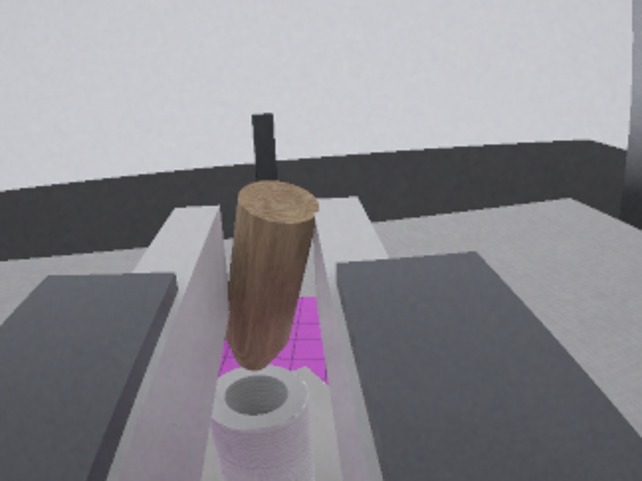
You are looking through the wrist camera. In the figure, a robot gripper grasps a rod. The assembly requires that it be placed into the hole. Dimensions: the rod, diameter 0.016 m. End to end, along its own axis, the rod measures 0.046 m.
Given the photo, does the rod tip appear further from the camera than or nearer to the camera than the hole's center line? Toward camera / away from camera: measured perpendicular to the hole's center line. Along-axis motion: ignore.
further
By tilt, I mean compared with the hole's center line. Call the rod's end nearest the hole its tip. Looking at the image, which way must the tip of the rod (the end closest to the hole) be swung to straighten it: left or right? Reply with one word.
right
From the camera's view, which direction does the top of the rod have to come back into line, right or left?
Left
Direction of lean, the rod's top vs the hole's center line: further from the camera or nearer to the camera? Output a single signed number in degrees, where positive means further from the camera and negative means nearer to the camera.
-15
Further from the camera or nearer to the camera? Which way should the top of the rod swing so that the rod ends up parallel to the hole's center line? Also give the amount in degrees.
further, 15°
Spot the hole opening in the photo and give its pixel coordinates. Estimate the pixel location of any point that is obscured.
[256, 394]
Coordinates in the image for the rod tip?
[252, 357]
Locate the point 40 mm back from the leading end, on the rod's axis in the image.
[274, 226]
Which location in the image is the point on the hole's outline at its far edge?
[253, 375]
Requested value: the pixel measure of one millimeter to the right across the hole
3.9
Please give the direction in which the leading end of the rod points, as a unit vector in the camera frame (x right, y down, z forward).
[-0.19, 0.85, 0.49]
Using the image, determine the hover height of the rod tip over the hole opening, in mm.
10 mm
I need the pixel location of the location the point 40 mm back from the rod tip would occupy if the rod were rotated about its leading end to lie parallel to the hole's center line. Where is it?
[235, 205]
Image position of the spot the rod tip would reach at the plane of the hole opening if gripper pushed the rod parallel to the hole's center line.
[256, 388]
